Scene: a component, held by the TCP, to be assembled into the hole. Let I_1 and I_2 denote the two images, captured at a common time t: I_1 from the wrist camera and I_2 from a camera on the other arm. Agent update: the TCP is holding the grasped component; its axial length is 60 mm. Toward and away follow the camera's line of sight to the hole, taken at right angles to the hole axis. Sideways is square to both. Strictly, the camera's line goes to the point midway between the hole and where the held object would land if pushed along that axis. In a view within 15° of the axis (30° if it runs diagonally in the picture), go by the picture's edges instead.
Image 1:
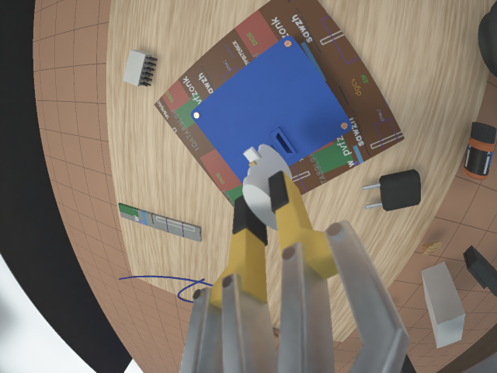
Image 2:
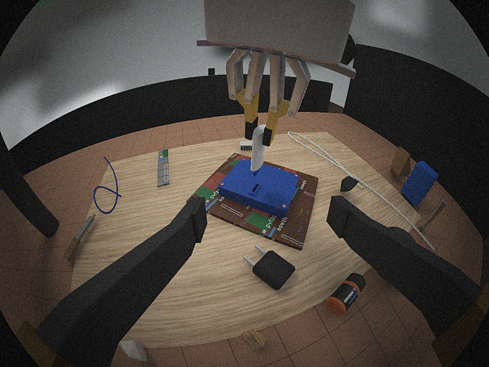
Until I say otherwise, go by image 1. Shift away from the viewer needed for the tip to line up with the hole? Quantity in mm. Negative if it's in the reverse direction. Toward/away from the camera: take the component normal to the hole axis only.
-0.1

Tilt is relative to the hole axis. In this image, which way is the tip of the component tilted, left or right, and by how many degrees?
Left, 4 degrees

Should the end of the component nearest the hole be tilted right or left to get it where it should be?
right

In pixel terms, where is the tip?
[277, 155]

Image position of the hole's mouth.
[283, 143]

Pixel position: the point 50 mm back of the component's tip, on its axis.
[267, 196]

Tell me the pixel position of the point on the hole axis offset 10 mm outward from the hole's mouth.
[281, 148]

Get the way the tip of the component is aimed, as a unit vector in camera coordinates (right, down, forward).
[0.20, -0.49, 0.85]

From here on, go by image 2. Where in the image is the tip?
[256, 172]

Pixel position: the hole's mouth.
[255, 187]

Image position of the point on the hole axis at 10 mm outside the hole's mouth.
[255, 182]

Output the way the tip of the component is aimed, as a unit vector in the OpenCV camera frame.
[-0.02, 0.70, 0.72]

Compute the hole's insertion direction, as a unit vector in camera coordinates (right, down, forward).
[-0.03, 0.75, 0.66]

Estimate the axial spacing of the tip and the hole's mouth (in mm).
26.0 mm

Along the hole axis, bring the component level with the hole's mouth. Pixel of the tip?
[255, 187]

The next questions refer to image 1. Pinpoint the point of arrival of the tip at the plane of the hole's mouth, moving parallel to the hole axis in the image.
[283, 144]

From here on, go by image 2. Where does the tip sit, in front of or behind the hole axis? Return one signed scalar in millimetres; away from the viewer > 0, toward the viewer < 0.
0.0
